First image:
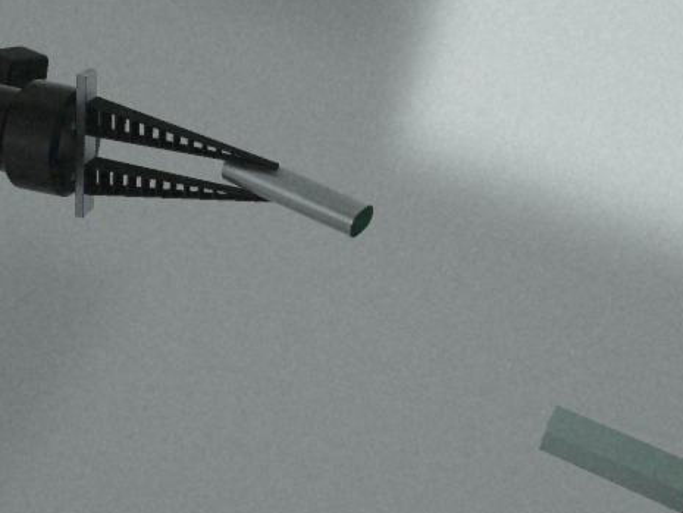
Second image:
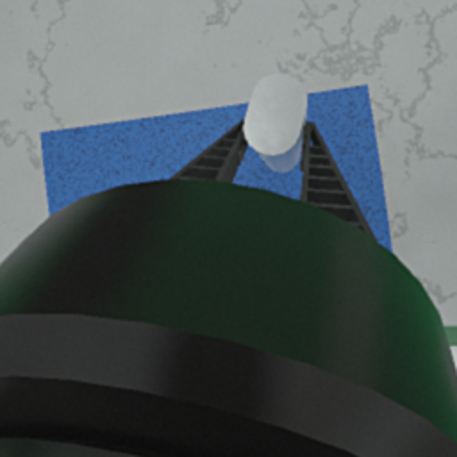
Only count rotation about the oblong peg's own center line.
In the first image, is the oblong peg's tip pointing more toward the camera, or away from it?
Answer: toward
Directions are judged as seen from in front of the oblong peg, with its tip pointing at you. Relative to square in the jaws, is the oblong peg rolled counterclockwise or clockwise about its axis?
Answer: counterclockwise
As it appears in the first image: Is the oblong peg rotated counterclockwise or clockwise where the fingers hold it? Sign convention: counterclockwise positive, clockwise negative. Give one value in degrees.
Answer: 10.1
